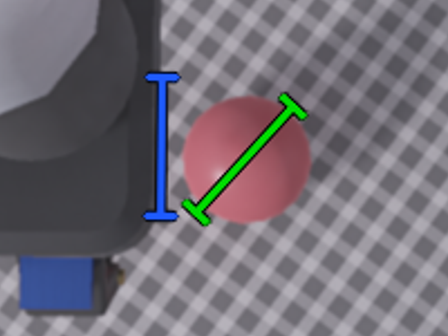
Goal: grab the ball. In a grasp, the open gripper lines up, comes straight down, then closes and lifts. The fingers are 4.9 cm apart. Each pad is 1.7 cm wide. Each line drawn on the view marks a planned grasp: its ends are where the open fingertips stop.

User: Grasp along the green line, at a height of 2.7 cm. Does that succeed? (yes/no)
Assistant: yes
